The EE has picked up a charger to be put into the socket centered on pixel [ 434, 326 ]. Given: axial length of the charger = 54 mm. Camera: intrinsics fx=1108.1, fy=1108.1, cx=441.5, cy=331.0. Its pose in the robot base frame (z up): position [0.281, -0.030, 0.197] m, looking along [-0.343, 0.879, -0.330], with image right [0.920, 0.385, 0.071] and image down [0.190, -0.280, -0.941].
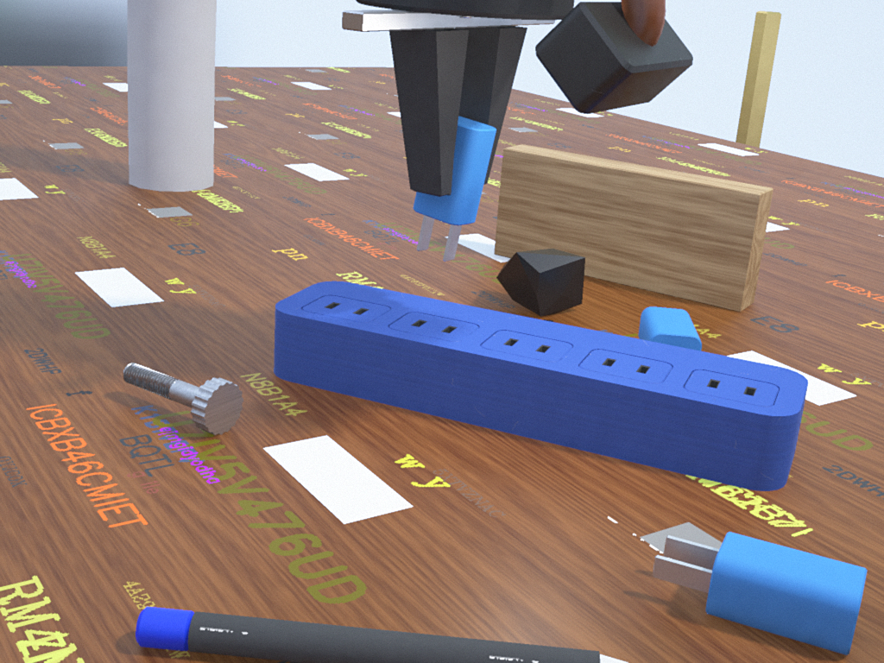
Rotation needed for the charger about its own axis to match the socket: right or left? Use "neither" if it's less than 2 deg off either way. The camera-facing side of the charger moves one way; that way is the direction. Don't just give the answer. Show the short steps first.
Across its bottom, its midline runs from (420, 249) to (449, 261)
Matched to the socket, that would run from (419, 250) to (451, 260)
So it's rolled about 10° left
Answer: right
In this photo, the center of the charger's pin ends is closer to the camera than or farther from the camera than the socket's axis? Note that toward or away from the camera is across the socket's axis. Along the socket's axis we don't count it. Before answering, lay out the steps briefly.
Bottom at (435, 255), socket at (434, 326)
Gap along the axis ≈ 23.4 mm
Pushed straight in, it lands at (431, 311)
Its miss has a component of 14.8 px farther from the camera
Scale that way ≈ 0.81 px/mm
Offset = 14.8 / 0.81 = 18.3 mm
Answer: farther
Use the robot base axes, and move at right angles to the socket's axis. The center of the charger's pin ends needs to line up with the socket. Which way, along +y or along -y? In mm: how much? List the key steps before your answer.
Move right ≈ 1.6 mm, along [0.93, 0.37, 0.00]
Move farther from the camera ≈ -18.3 mm, along [-0.37, 0.93, 0.00]
y: 1.6 × 0.37 + -18.3 × 0.93 = -16.4 mm
Answer: 16.4 mm -y
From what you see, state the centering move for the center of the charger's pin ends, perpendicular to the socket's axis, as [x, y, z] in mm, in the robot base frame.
[8.3, -16.4, 0.0]
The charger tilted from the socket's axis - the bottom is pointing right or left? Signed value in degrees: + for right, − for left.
-8
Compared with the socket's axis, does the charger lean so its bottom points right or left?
left
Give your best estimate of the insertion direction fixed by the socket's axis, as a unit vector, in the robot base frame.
[0.00, 0.00, -1.00]
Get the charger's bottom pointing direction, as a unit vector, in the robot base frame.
[-0.13, -0.05, -0.99]
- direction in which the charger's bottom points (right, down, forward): [-0.21, 0.92, 0.33]
